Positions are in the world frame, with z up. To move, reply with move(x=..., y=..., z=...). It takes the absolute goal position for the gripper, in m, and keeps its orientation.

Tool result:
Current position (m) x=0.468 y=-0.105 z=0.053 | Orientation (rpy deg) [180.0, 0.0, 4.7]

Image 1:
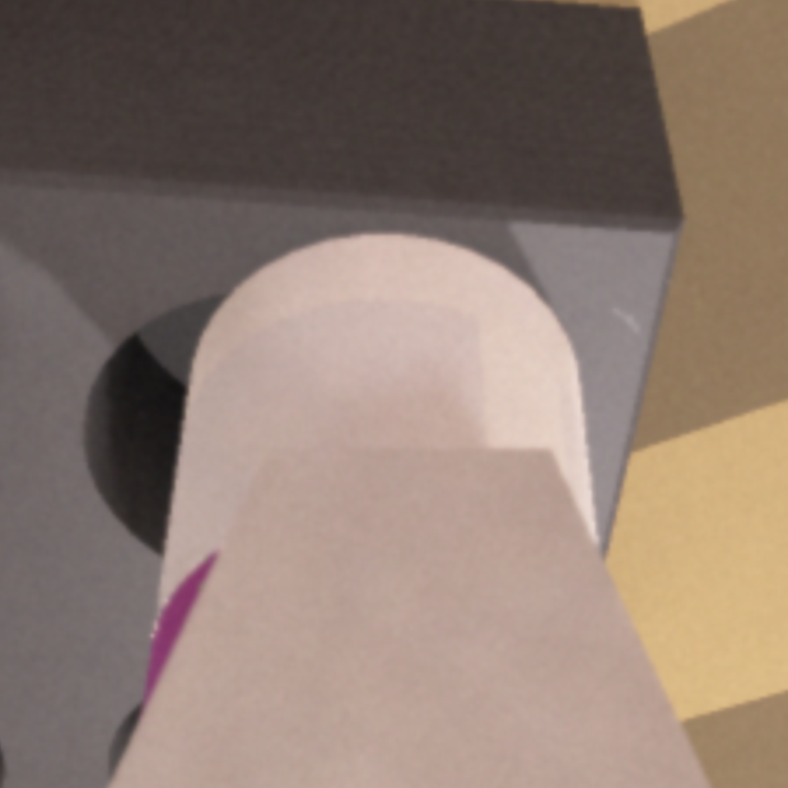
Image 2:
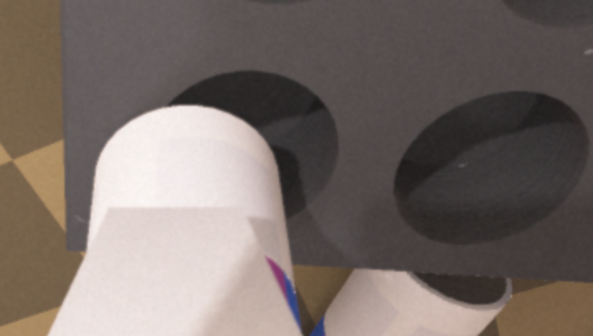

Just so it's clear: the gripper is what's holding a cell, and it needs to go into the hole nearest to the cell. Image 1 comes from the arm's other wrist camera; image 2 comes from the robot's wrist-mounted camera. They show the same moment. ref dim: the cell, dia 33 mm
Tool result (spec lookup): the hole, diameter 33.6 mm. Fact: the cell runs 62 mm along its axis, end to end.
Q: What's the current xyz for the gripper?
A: x=0.468 y=-0.105 z=0.053
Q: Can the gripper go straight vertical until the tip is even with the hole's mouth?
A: move(x=0.468, y=-0.105, z=0.053)
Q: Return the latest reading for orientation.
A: [180.0, 0.0, 4.7]
